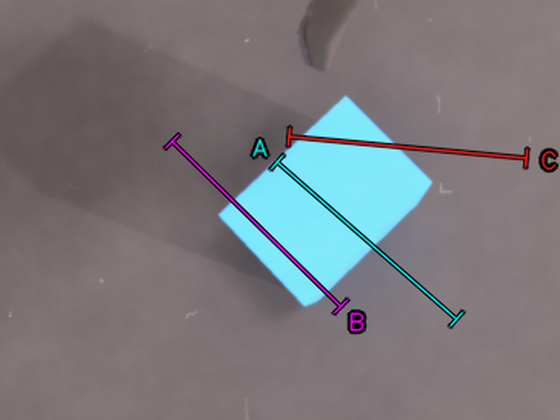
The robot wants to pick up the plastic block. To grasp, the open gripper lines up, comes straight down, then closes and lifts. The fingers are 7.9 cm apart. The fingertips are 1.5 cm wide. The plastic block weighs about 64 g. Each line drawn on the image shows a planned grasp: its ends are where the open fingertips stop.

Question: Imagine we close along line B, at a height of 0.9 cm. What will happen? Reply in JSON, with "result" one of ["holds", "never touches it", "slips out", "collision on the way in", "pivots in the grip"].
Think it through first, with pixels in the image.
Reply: Open fingertips: (172, 141) and (340, 306)
Way in: clear.
The fingers overlap it by 3.4 cm from their tips.
Width at the pads: 3.5 cm
Once gripped, the pads press on it about 5° from head-on.
Weight: about 64 g
Center of mass: (330, 208), 2.1 cm horizontally from the middle of where it's gripped
The pads can hold that.
Answer: {"result": "holds"}
